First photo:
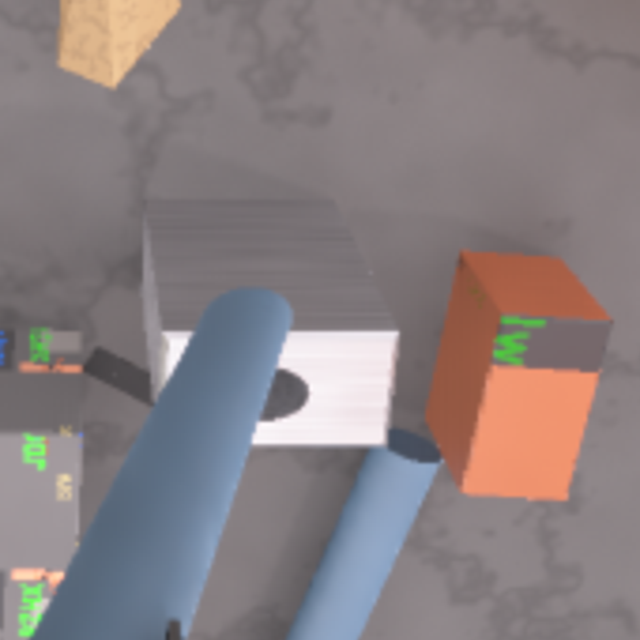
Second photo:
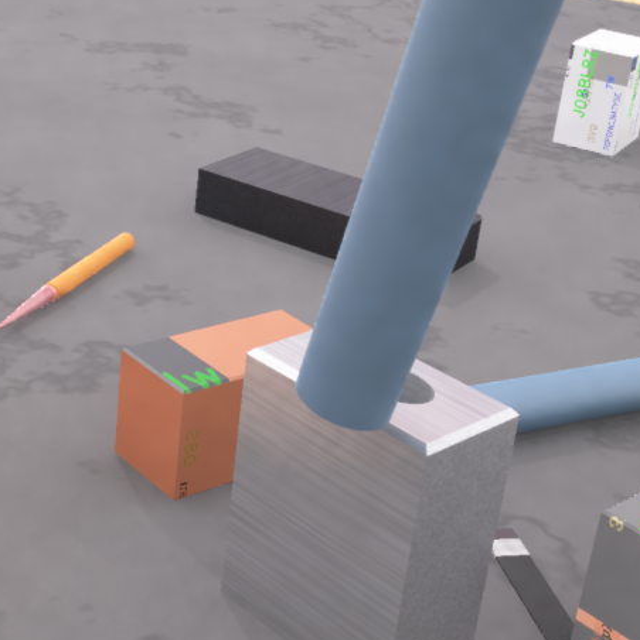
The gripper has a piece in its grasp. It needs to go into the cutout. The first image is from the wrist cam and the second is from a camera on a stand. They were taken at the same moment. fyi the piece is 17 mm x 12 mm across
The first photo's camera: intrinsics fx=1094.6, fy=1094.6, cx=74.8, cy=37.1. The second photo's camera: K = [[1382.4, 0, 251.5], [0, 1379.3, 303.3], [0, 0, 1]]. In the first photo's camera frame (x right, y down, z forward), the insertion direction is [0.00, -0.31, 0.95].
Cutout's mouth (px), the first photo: [263, 394]
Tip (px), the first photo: [245, 320]
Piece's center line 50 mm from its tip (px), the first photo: [182, 466]
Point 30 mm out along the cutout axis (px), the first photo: [294, 510]
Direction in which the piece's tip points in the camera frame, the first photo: [0.32, -0.15, 0.94]
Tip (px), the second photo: [343, 399]
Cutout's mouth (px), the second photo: [392, 382]
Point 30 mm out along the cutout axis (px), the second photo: [416, 227]
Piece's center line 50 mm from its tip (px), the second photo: [428, 169]
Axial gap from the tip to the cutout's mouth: 4.4 mm
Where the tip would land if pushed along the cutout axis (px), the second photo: [339, 422]
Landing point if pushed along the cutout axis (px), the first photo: [242, 307]
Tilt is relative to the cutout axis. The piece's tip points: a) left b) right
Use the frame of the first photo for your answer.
b
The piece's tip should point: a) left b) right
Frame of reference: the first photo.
a
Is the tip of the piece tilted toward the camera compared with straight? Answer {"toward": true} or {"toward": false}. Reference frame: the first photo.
{"toward": false}
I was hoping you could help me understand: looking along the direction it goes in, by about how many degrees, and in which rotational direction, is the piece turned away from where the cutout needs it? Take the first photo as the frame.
26.4° counterclockwise
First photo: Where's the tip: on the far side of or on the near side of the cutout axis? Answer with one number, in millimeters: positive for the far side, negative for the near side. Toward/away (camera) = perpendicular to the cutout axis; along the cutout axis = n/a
-19.3
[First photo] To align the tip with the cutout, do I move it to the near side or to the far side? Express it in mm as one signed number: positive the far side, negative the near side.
+19.3
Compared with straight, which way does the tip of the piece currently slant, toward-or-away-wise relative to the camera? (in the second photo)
Away from the camera
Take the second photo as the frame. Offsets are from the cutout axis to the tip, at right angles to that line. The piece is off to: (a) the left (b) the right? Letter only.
a
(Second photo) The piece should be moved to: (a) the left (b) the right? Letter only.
b
